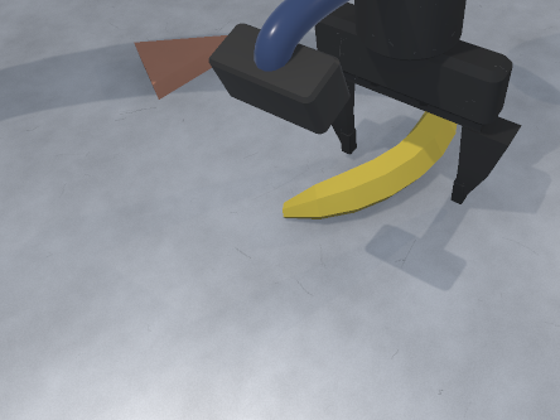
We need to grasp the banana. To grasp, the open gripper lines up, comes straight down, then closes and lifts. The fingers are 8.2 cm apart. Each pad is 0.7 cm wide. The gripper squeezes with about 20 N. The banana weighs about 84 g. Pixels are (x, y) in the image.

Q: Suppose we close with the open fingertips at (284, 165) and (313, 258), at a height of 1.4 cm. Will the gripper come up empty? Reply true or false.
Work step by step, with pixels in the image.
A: Way in: clear.
The fingers overlap it by 0.2 cm from their tips.
They meet a corner or a slope.
That's too steep for friction to hold.
Answer: true
